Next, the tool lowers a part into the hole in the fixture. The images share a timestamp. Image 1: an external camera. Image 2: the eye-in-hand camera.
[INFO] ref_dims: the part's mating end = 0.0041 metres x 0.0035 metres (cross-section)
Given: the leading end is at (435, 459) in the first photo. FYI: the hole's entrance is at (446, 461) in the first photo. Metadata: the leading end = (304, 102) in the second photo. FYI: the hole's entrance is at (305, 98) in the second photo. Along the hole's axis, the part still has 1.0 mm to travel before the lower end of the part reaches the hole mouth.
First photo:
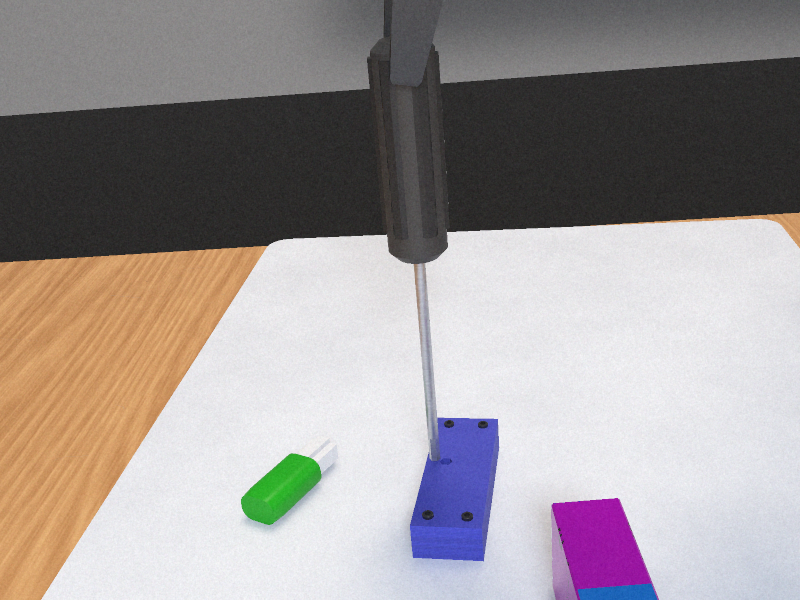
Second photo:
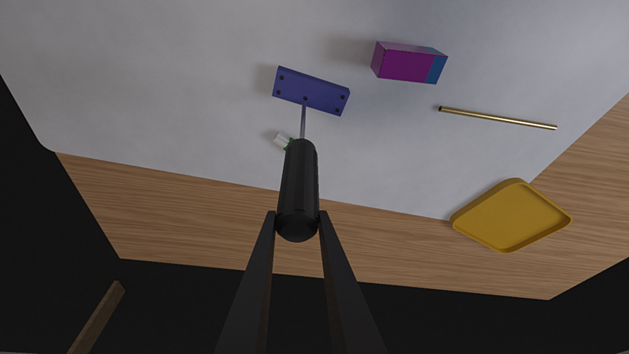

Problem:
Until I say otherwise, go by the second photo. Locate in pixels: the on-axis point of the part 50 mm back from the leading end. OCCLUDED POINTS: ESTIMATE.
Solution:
(302, 127)
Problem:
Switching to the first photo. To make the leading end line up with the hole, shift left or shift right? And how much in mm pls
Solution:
Right, 4.0 mm
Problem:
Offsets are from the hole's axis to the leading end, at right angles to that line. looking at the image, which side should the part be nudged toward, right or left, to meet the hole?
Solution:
right
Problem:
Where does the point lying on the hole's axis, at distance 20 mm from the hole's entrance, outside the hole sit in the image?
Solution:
(442, 415)
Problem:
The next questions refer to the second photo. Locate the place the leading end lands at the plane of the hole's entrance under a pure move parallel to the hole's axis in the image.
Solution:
(304, 102)
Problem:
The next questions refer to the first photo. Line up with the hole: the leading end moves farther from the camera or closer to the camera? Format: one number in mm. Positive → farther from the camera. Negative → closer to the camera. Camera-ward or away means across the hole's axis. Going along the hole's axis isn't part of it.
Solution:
-0.6
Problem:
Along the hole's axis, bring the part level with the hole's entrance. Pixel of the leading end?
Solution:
(435, 461)
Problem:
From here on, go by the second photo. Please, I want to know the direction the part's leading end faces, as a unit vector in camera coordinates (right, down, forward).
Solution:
[0.01, -0.65, 0.76]
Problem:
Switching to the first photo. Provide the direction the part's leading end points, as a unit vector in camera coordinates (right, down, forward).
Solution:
[0.08, 0.91, 0.40]
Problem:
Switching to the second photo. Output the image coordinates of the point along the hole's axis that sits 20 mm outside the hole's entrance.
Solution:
(304, 106)
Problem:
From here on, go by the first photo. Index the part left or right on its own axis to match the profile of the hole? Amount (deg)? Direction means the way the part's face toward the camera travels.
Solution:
Can't tell exactly from this view: probably between 16° left and 23° right. I'd look again from closer, or from another side.
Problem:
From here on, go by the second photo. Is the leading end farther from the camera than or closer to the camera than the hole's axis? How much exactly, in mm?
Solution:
Farther, 4.0 mm
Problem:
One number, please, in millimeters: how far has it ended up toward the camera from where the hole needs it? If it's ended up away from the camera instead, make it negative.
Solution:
-4.0 mm
